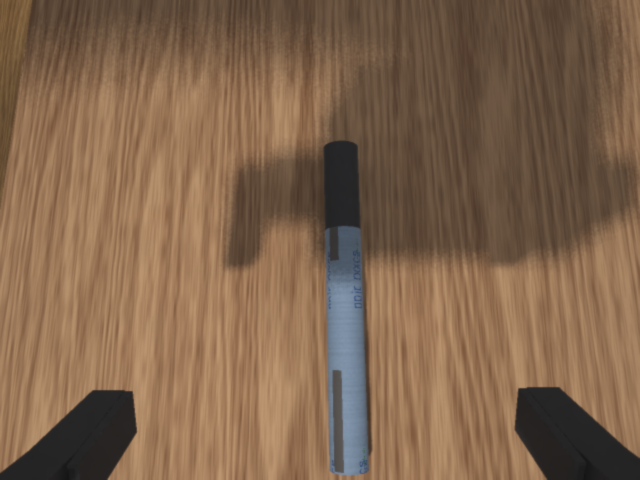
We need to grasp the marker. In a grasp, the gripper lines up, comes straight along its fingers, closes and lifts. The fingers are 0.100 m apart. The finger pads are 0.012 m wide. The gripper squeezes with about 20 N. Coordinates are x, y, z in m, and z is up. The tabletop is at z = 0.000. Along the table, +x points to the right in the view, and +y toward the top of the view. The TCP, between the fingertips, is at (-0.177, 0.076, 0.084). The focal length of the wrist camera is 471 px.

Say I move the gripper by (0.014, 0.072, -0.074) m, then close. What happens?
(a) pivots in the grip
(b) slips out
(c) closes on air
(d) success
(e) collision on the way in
d

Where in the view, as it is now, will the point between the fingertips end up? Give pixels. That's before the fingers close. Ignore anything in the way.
(355, 219)

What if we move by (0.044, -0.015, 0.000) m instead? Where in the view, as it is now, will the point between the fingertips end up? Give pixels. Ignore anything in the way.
(496, 471)

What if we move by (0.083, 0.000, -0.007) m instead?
(624, 406)
